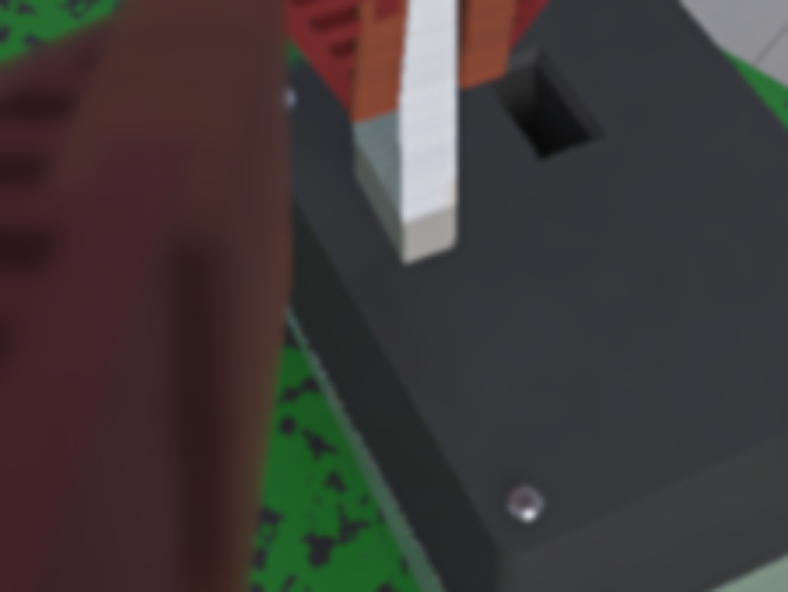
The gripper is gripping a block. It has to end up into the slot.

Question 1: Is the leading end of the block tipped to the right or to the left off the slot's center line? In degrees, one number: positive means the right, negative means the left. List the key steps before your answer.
Leading end at [404, 214]
20 mm back along its center line: [402, 112]
If it were straight, that would be at [402, 112]
The difference has a component of 0.0 px to the right
At about 7.91 px/mm, that's 0.0 / 7.91 = 0.0 mm
Its back end leans asin(0.0 / 20) = 0° that way
Answer: 0

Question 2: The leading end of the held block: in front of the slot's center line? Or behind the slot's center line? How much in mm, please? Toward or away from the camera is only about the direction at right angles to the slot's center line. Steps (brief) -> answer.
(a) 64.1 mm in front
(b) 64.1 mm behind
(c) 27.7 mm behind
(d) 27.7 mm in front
Leading end at [404, 214], slot at [538, 102]
Gap along the axis ≈ 7.7 mm
Pushed straight in, it lands at [405, 250]
Its miss has a component of 150.4 px toward the viewer
Scale that way ≈ 5.43 px/mm
Offset = 150.4 / 5.43 = 27.7 mm
Answer: d
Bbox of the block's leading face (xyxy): [363, 169, 446, 260]
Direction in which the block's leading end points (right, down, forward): [0.01, 0.72, 0.69]
